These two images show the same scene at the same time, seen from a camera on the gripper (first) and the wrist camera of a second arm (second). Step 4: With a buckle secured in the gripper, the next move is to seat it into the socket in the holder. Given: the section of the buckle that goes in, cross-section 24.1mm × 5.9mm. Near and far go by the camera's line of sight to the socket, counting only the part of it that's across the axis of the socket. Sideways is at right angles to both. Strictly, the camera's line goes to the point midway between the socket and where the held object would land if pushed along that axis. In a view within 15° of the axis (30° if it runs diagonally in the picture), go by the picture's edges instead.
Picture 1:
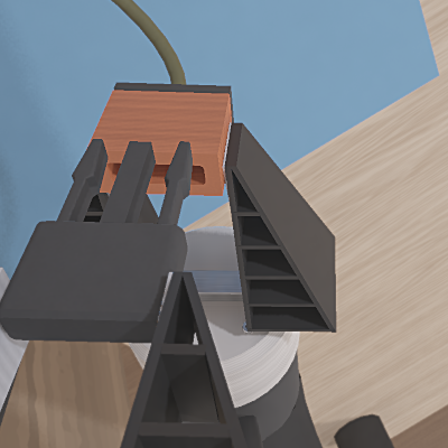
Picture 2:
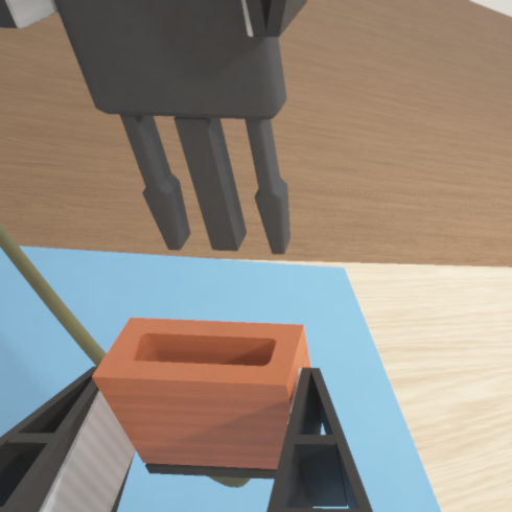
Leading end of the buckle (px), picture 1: x=143, y=150
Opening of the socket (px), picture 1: x=156, y=174
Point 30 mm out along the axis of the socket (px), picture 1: x=130, y=263
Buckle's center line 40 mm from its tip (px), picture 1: x=94, y=295
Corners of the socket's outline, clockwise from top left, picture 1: x=105, y=162, x=203, y=165, x=206, y=185, x=111, y=182
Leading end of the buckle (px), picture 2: x=230, y=243
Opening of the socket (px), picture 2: x=203, y=349
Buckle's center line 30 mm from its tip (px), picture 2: x=187, y=78
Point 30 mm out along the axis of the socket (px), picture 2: x=150, y=201
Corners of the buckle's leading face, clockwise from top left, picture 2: x=179, y=232, x=291, y=236, x=284, y=254, x=167, y=250
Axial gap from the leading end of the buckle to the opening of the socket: 11.0 mm
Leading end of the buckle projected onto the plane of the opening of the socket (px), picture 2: x=242, y=288
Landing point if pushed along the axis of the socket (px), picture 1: x=153, y=120

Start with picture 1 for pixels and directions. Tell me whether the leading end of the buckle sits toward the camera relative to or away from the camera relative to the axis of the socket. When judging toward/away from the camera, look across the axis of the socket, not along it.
Toward

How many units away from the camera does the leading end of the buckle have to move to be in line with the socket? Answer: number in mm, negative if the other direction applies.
16.8

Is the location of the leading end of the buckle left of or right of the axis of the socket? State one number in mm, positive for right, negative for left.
-4.7

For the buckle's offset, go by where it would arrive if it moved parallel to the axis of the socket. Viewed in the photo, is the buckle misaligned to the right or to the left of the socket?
Left

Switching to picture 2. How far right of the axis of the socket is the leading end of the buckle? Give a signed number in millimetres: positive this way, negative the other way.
9.8

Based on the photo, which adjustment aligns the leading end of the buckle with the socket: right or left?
Left
